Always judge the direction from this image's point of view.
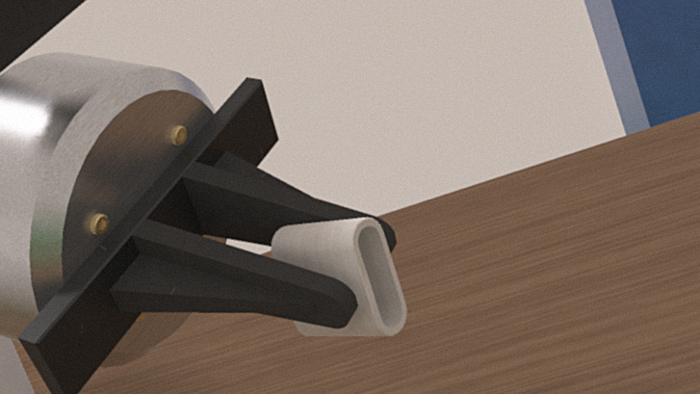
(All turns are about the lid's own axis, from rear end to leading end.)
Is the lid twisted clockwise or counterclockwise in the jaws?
Clockwise
